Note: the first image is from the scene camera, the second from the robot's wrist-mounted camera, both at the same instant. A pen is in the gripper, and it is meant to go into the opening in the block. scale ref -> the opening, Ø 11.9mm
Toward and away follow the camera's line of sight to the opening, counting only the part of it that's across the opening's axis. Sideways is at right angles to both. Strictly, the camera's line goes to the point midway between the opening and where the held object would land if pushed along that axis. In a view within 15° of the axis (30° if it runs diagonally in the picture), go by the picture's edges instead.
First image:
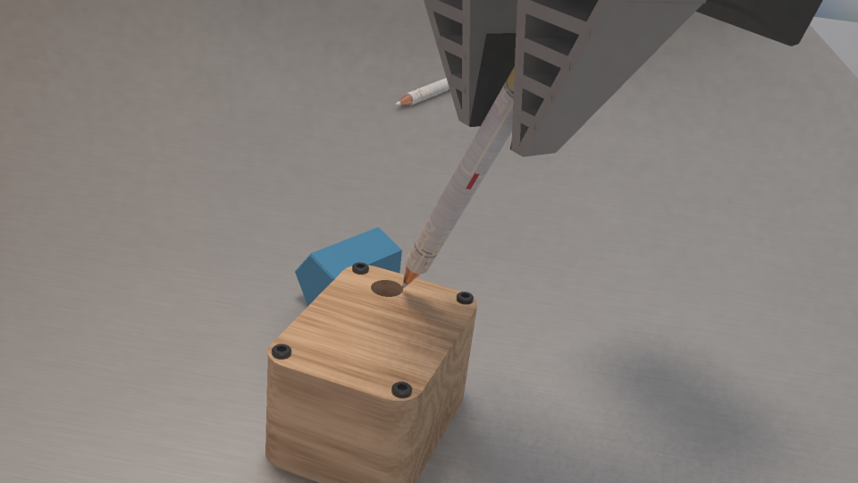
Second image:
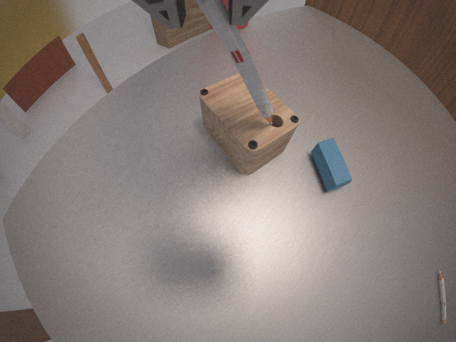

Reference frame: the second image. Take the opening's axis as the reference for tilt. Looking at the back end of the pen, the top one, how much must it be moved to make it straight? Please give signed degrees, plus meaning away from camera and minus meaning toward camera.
+12.1°
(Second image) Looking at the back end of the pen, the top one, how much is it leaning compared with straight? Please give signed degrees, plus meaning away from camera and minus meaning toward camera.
-12.1°
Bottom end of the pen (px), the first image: (403, 287)
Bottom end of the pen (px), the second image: (271, 124)
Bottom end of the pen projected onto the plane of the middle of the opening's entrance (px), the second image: (271, 125)
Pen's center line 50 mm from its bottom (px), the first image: (454, 199)
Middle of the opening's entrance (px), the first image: (387, 288)
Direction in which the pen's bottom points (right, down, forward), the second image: [0.42, 0.32, 0.85]
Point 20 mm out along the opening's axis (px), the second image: (282, 102)
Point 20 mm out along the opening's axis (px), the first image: (391, 240)
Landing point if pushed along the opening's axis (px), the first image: (402, 291)
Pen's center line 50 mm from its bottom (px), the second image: (248, 72)
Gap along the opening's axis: 1.6 mm
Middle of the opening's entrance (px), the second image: (275, 120)
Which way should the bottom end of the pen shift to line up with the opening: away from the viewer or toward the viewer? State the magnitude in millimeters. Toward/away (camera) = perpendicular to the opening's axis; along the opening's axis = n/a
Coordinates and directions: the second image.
Away, 5.6 mm
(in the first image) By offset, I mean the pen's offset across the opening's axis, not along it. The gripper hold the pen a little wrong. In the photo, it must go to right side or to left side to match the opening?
Left side
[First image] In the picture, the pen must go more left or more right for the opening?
More left
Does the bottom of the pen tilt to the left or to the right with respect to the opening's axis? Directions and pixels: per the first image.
Left
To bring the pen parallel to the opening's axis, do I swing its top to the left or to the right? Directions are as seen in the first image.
Left
